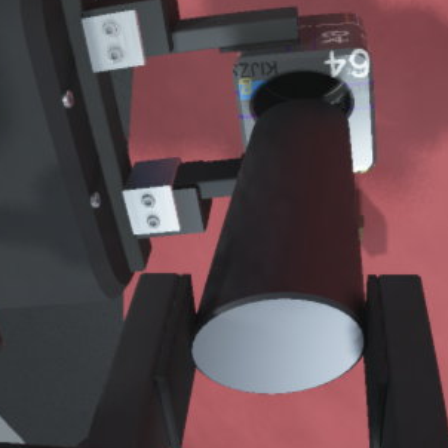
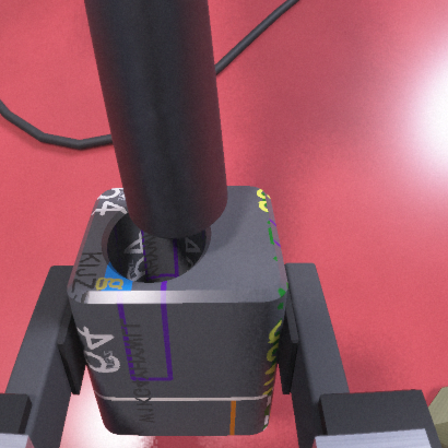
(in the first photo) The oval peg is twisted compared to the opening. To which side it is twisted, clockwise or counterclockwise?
Counterclockwise

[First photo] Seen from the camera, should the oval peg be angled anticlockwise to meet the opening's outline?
No

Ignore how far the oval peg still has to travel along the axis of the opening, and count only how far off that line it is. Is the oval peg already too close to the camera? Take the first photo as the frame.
No

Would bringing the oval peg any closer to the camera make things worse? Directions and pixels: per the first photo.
No

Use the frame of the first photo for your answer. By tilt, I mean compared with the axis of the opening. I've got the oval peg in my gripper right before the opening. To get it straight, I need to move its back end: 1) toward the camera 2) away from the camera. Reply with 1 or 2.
2

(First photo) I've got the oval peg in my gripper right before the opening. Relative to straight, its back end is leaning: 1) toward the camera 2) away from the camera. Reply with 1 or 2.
1

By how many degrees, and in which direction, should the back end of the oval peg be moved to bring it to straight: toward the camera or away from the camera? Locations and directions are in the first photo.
5°, away from the camera

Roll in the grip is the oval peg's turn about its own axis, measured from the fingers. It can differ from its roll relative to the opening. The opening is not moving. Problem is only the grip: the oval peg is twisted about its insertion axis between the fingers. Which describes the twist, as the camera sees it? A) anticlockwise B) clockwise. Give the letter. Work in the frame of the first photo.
A

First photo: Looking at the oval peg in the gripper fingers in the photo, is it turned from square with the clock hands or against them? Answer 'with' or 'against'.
against

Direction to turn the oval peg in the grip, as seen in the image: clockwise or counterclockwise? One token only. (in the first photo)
clockwise
